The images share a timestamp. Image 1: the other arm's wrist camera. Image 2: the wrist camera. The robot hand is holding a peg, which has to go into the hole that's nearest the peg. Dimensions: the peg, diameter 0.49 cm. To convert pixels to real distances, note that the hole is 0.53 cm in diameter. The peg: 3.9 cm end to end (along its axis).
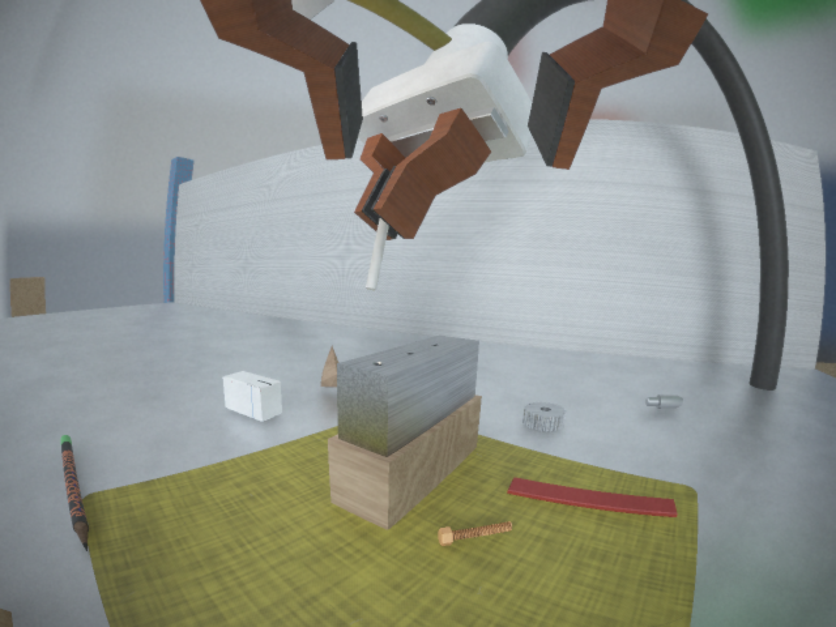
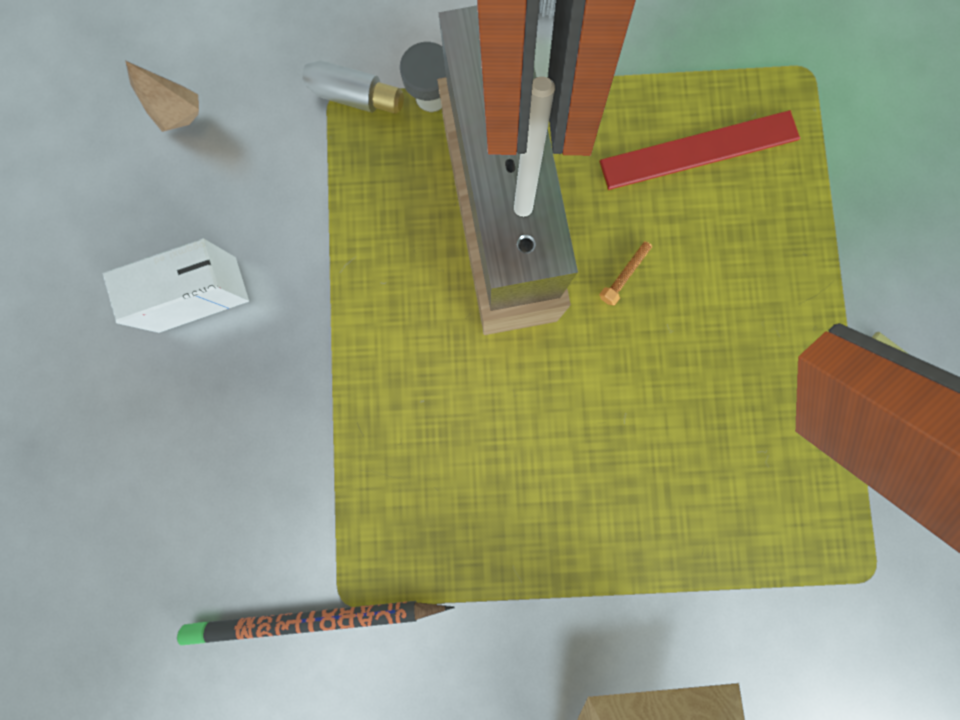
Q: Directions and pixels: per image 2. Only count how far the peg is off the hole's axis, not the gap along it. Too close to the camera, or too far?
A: Too close.

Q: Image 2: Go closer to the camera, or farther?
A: Farther.

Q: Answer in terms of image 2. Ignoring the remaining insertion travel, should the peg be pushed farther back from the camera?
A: Yes.

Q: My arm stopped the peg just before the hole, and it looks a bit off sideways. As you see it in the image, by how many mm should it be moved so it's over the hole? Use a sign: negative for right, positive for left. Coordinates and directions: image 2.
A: -3 mm

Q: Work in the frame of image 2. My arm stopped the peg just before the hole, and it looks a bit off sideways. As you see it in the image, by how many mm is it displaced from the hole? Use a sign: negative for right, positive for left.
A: +3 mm

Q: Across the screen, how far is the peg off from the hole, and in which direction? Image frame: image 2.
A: 3 mm to the left

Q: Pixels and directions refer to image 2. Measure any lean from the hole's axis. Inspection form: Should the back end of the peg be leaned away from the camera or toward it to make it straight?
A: The back end should be leaned 11° toward the camera.
